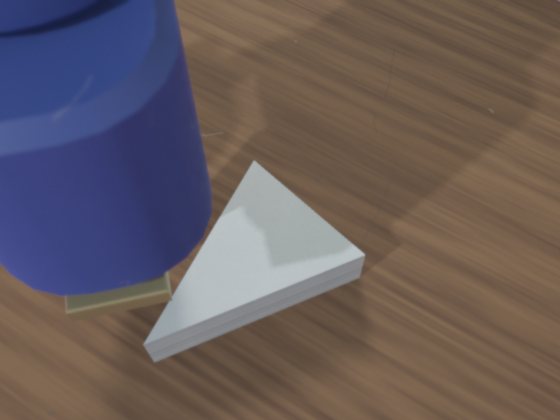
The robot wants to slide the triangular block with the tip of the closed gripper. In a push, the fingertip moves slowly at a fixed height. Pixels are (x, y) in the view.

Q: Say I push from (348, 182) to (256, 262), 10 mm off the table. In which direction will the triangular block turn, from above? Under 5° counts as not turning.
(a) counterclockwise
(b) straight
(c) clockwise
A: b
